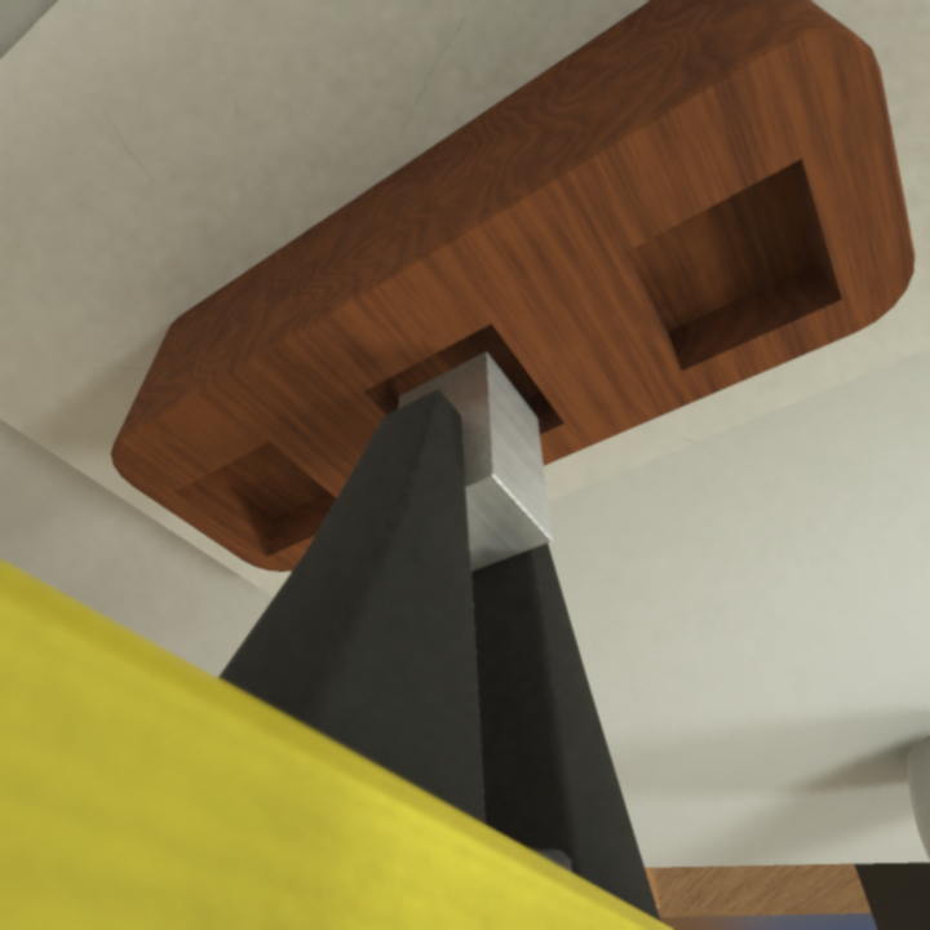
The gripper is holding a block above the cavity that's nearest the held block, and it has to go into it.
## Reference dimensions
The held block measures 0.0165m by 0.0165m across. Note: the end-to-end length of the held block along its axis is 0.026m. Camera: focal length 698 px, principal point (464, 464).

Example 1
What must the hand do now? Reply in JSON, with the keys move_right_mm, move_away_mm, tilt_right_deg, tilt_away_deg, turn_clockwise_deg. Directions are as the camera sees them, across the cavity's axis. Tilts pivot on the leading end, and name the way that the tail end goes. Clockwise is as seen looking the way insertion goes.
{"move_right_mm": -0.5, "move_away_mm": 0.3, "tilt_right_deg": 0, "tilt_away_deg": 0, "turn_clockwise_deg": 0}
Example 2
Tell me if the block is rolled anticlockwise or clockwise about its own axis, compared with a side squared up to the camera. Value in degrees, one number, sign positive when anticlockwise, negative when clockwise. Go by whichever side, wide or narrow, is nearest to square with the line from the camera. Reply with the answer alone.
31
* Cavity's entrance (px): (466, 408)
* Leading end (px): (469, 407)
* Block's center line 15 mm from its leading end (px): (471, 473)
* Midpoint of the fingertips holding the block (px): (465, 460)
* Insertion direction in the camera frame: [-0.01, -0.72, 0.69]
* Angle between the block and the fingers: 1 deg
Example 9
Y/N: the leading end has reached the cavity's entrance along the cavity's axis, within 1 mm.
Yes
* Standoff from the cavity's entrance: 0.2 mm
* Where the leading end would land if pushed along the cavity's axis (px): (469, 406)
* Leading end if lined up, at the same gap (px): (466, 408)
